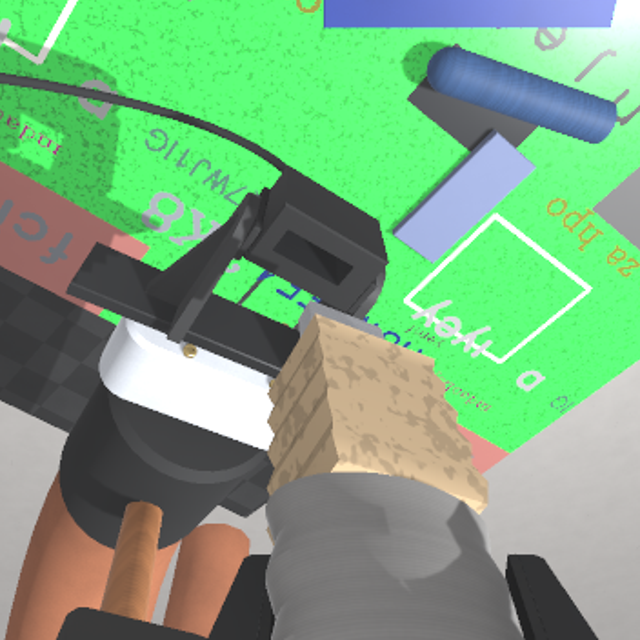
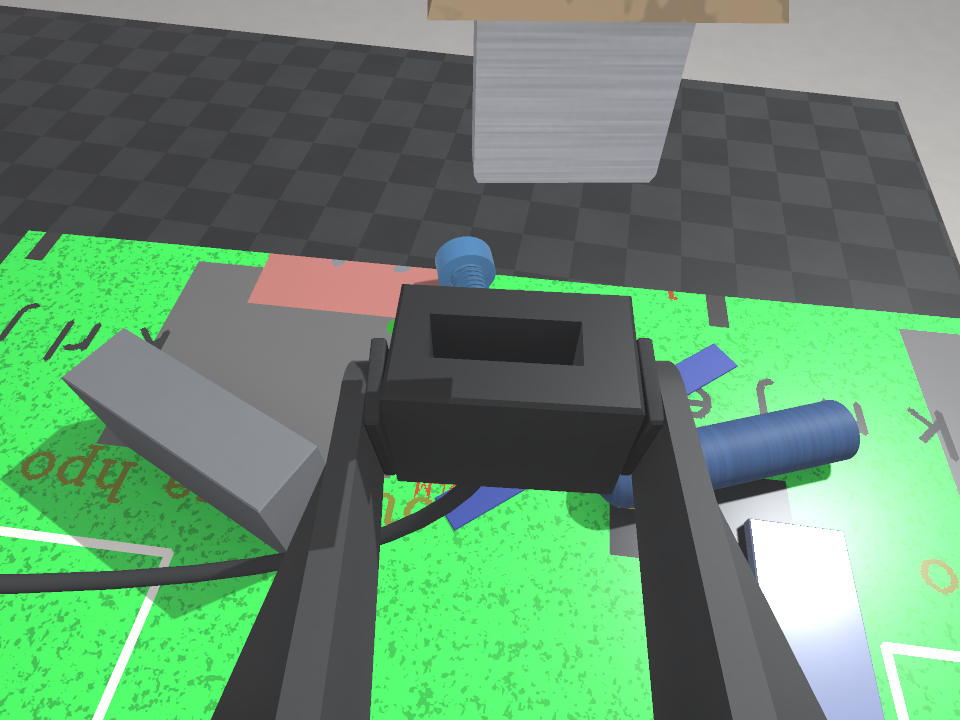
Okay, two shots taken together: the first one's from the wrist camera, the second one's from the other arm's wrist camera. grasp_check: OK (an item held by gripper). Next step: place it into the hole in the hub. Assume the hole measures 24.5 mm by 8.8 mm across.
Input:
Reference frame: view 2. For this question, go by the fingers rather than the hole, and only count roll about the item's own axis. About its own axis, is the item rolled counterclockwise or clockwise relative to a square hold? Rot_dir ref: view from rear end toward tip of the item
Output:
clockwise
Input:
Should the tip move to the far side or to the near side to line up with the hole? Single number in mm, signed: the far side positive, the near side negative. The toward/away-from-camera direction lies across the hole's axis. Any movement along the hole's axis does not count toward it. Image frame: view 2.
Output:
-3.7
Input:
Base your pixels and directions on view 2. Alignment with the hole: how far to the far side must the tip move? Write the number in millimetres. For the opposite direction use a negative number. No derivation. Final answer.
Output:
-3.7
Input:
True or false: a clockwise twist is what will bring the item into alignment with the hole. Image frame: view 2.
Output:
True
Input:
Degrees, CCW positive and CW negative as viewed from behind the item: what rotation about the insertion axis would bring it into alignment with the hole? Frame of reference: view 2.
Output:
-7°
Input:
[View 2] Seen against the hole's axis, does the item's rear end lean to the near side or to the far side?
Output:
far side
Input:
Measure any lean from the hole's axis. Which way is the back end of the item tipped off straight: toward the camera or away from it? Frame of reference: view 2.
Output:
The back end is tipped away from the camera.
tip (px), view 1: (340, 321)
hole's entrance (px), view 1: (313, 258)
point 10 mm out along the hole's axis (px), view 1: (314, 277)
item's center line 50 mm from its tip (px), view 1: (376, 493)
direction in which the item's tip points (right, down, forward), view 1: [-0.12, -0.39, 0.91]
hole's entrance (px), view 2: (504, 339)
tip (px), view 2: (561, 170)
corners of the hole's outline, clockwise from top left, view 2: (429, 313), (582, 321), (584, 366), (423, 357)
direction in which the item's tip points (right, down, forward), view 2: [-0.03, 0.68, 0.73]
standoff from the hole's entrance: 28.9 mm
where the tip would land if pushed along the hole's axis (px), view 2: (540, 324)
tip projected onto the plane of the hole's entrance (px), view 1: (334, 259)
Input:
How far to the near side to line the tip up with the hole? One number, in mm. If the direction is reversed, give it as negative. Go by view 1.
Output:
0.7
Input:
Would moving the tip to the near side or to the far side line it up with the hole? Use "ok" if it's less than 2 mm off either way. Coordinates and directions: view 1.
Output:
ok
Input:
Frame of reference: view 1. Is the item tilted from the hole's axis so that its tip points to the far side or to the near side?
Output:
far side
